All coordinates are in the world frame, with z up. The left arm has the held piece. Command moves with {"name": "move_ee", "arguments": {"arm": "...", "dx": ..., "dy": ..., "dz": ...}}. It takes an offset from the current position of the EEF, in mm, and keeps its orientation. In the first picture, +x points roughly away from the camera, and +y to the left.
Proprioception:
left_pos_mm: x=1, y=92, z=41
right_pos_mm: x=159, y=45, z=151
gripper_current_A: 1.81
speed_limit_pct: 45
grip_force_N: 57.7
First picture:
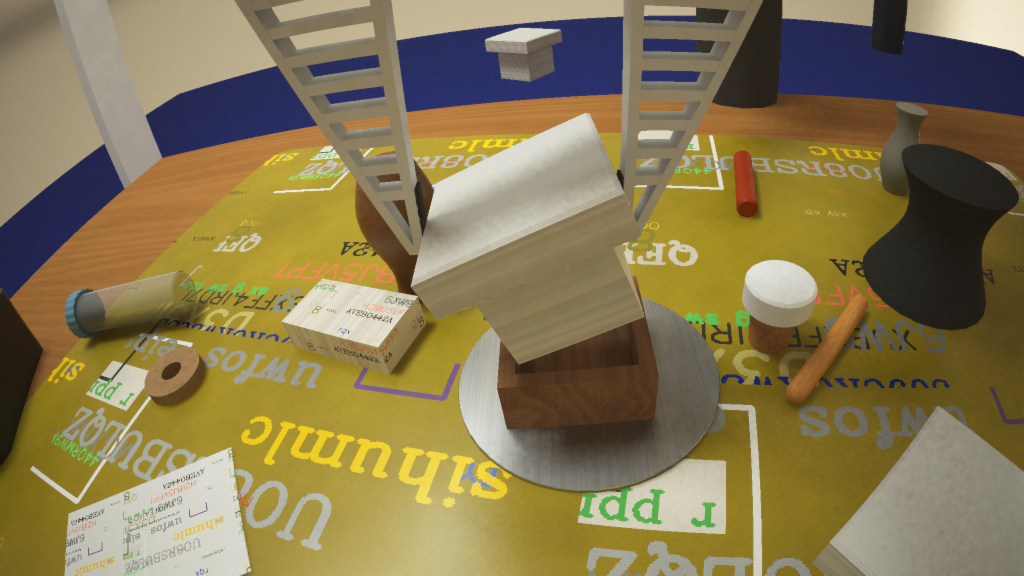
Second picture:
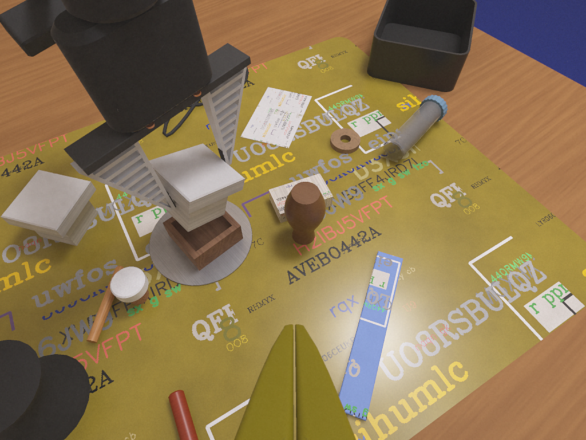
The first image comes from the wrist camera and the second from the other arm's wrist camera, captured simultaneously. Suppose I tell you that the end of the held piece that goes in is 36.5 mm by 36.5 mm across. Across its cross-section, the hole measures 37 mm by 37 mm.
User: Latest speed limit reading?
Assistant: 45%
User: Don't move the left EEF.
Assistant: {"name": "move_ee", "arguments": {"arm": "left", "dx": 0, "dy": 0, "dz": 0}}
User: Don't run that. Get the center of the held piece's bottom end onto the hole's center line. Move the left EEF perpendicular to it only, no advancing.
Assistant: {"name": "move_ee", "arguments": {"arm": "left", "dx": 6, "dy": 1, "dz": 0}}
